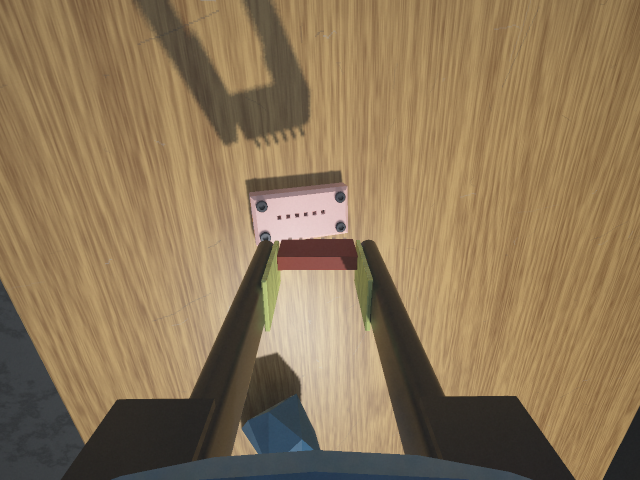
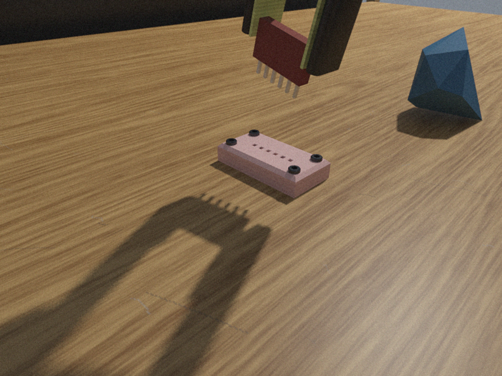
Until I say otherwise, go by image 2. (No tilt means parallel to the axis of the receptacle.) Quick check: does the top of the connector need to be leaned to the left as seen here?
Yes.
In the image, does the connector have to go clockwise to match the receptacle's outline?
No.
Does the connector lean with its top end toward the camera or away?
toward
